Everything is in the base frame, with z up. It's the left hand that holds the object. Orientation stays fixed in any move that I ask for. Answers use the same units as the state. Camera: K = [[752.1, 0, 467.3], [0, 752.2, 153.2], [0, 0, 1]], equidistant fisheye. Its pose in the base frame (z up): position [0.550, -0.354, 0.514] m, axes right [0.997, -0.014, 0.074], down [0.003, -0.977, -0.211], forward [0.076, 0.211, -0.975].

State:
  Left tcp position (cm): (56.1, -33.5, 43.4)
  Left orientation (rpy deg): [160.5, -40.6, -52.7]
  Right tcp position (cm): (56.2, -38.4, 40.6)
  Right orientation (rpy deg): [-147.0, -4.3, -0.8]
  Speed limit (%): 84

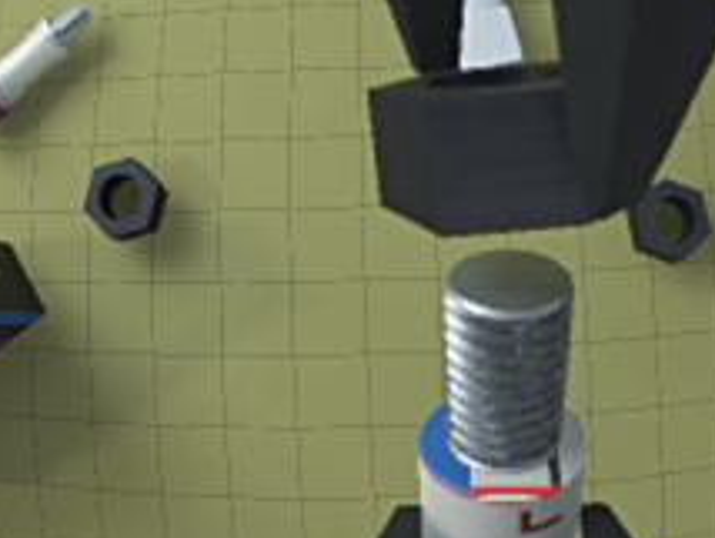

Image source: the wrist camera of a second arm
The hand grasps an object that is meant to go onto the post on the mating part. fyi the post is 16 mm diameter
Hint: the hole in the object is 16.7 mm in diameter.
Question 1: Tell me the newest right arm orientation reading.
[-147.0, -4.3, -0.8]
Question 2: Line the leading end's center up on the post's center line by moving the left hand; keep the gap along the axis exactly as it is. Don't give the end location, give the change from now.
(0.0, 0.0, 0.0)
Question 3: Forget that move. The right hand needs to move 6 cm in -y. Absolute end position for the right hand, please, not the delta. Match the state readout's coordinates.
(56.2, -44.4, 40.6)
